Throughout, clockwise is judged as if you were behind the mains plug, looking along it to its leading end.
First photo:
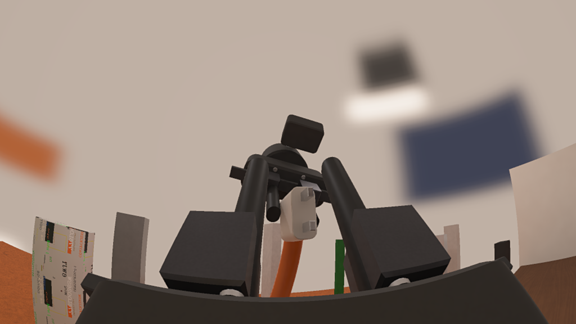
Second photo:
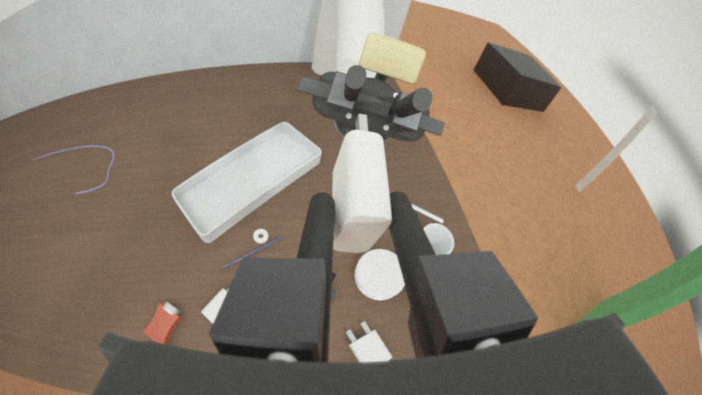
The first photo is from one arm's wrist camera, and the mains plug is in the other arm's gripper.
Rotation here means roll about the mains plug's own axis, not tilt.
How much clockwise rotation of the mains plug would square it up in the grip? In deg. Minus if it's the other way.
-14
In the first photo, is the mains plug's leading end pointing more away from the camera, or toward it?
Toward
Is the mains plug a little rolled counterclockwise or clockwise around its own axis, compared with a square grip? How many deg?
Clockwise, 14°
